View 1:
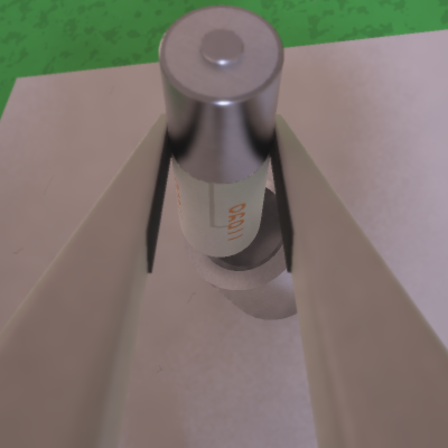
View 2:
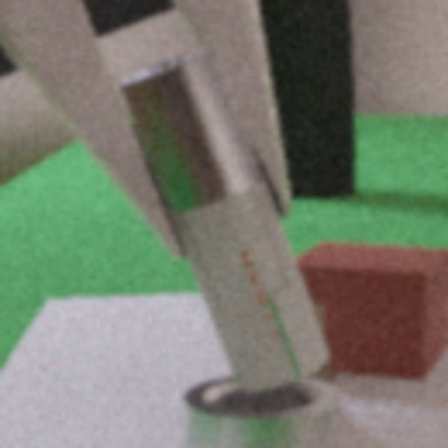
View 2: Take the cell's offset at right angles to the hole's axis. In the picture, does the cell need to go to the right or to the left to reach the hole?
It needs to go to the left.
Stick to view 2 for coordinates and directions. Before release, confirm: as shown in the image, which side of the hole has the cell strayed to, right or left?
Right
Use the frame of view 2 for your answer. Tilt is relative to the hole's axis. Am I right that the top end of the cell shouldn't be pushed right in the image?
No
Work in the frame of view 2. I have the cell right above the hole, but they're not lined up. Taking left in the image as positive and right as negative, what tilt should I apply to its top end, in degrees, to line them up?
-19°
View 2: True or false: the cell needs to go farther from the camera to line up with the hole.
False
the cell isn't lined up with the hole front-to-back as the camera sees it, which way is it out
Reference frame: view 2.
back, away from the camera
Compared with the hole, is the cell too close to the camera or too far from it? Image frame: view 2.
Too far
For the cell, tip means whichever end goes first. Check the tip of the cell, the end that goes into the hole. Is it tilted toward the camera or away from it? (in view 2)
Away from it
